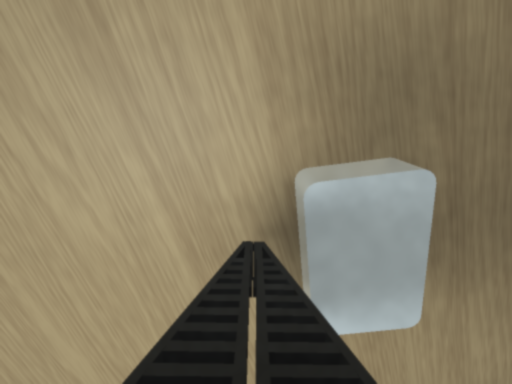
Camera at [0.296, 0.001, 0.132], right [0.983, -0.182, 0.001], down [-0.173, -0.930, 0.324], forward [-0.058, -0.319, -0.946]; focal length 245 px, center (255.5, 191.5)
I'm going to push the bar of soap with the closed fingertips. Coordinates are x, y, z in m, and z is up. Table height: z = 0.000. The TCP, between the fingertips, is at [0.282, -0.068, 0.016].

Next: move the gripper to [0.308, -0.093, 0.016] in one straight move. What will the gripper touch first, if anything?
The bar of soap
